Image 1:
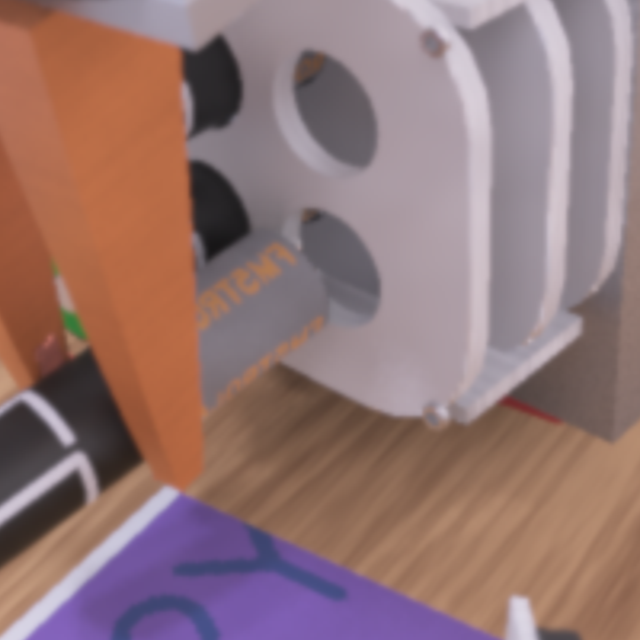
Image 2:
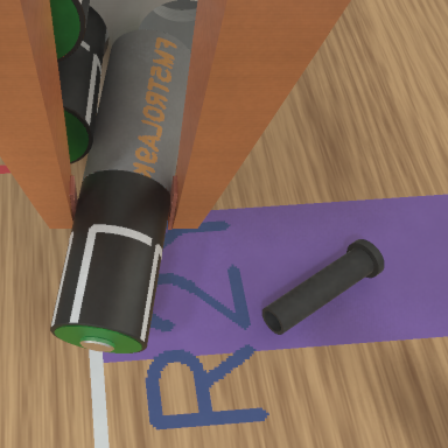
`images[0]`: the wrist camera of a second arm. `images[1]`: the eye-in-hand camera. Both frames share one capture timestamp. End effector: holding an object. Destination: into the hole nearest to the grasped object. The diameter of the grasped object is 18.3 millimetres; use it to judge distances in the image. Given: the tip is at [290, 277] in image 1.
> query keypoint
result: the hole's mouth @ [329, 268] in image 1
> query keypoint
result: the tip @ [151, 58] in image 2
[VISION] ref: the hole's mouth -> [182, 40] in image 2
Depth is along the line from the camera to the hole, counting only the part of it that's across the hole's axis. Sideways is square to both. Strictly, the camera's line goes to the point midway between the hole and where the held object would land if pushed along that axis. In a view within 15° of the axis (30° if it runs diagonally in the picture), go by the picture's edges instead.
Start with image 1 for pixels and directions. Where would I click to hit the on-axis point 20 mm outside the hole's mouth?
[238, 325]
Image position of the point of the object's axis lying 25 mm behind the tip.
[167, 366]
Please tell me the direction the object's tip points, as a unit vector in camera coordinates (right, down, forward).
[0.77, -0.47, 0.43]
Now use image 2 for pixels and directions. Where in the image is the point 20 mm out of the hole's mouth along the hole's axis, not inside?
[181, 107]
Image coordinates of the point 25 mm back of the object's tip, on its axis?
[133, 155]
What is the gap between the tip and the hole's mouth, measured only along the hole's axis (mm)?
1.8 mm
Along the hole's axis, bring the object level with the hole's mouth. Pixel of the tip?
[151, 52]
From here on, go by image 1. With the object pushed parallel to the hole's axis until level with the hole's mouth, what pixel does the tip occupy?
[298, 273]
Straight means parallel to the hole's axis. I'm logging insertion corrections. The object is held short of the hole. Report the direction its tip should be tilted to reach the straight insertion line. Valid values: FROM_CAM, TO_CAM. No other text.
FROM_CAM
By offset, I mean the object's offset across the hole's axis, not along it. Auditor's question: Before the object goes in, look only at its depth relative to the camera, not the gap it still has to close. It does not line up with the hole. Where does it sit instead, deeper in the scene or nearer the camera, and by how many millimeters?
Deeper in the scene, 7.1 mm
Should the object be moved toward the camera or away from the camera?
toward the camera
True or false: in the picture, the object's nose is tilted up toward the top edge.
True
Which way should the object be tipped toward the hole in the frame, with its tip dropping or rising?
dropping
